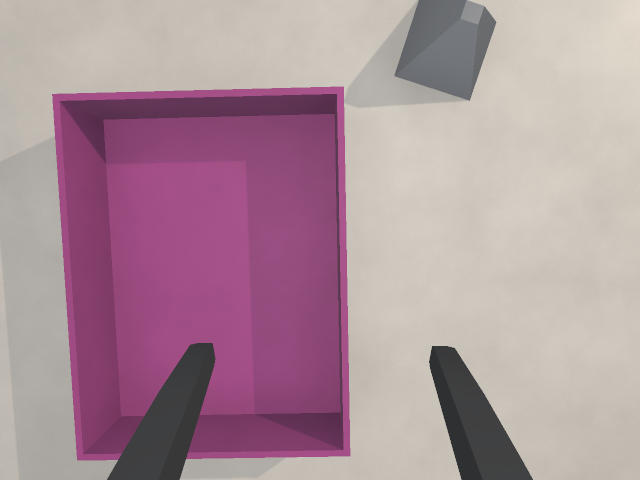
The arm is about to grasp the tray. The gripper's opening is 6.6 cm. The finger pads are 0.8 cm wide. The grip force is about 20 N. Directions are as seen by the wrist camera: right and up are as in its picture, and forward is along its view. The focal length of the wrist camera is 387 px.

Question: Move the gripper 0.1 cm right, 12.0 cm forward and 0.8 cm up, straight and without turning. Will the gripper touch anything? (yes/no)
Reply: no

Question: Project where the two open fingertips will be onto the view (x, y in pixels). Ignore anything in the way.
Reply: (269, 281) and (376, 282)

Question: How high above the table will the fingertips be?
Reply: 3.4 cm
